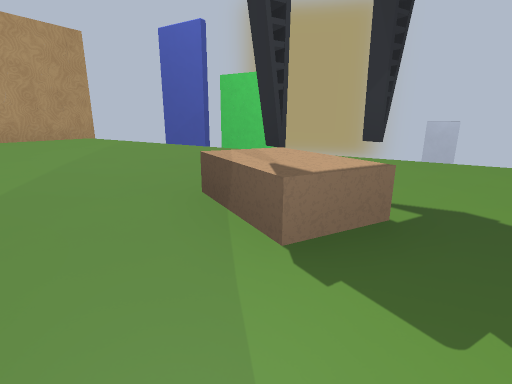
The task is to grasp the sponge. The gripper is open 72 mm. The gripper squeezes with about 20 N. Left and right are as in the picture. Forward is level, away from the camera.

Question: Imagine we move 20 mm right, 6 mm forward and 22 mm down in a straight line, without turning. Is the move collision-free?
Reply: No
